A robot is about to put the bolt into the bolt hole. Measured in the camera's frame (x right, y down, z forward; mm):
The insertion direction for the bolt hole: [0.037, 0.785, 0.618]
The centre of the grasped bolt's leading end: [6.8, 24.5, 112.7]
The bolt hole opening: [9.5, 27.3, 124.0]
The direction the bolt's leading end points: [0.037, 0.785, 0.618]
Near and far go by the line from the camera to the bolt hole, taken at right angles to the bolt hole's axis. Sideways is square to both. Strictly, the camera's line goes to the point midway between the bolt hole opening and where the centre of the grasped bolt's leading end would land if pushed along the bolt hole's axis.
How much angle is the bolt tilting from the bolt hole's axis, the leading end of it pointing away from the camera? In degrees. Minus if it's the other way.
0
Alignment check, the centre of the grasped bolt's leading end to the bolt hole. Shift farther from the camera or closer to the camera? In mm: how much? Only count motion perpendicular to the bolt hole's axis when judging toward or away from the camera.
7.2 mm farther
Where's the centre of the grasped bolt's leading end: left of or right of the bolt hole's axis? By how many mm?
1.9 mm left
